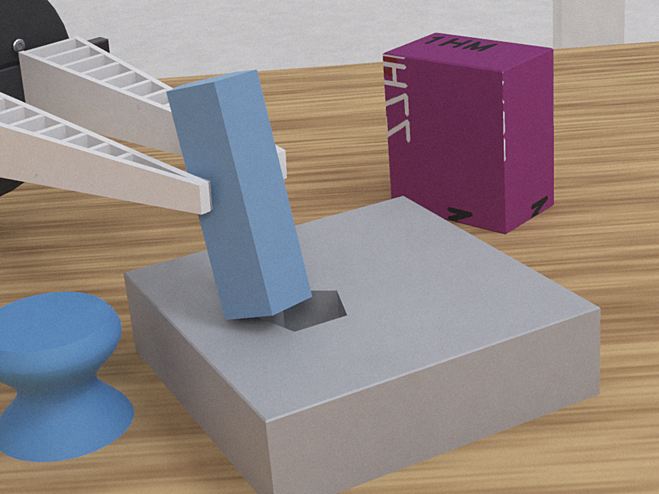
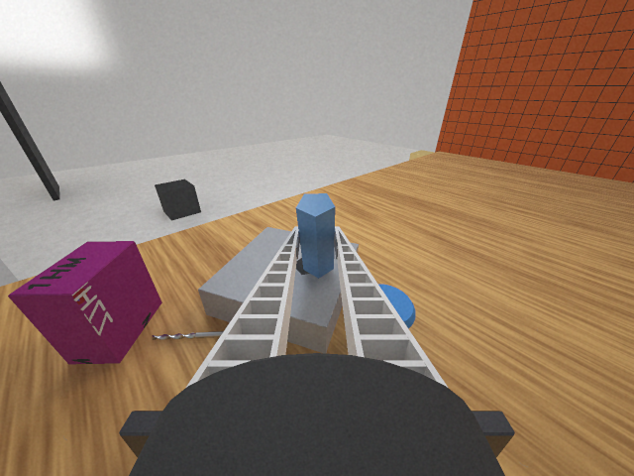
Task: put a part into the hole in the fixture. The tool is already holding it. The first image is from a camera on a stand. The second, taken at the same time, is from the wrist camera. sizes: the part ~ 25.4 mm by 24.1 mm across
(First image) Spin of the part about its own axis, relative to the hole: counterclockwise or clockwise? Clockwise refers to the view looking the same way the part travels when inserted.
counterclockwise
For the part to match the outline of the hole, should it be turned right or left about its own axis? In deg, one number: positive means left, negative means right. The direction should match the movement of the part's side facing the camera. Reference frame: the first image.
+19
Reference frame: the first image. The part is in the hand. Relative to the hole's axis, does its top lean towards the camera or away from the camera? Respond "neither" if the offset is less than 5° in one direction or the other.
away
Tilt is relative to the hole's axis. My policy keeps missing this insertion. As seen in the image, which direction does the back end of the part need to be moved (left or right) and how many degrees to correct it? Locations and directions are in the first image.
Right, 8 degrees
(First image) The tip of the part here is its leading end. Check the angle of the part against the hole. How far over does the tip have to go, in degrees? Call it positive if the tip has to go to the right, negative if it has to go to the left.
-8°
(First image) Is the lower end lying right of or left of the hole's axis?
left
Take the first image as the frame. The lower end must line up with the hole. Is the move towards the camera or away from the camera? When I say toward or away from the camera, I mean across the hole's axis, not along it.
away
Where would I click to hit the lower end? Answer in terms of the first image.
(267, 305)
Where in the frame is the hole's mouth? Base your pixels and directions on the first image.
(302, 308)
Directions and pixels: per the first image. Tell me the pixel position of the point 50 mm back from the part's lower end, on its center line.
(224, 134)
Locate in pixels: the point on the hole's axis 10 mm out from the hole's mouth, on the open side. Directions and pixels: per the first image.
(299, 277)
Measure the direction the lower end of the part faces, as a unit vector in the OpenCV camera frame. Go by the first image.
[0.23, 0.95, 0.20]
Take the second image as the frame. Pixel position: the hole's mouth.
(308, 264)
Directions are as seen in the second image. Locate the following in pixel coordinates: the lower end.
(318, 265)
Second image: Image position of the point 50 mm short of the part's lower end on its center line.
(316, 221)
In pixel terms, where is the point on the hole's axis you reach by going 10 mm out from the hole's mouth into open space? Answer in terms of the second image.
(308, 255)
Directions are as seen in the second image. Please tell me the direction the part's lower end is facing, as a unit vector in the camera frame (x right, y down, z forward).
[0.04, 0.70, 0.71]
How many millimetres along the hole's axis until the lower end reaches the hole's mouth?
3.5 mm
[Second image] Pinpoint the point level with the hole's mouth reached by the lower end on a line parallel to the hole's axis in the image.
(318, 268)
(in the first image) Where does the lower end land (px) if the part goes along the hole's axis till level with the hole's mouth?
(268, 315)
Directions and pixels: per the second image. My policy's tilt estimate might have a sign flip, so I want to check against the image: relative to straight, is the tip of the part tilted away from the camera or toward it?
The tip is tilted away from the camera.
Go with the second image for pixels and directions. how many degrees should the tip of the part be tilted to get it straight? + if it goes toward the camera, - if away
+14°
